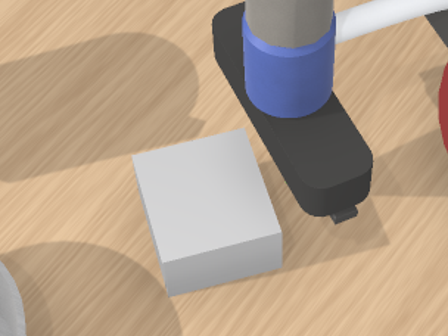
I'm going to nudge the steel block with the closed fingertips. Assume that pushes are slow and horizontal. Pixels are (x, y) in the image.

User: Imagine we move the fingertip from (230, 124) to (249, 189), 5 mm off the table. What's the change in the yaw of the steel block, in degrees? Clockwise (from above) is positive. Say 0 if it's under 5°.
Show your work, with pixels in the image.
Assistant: In the image, it goes mostly down.
The center of mass is at (206, 211). Projected to the push's height, it's at (208, 224).
The push's line passes right of the center of mass.
Pushing down, right of the center of mass, turns it clockwise.
Answer: 31
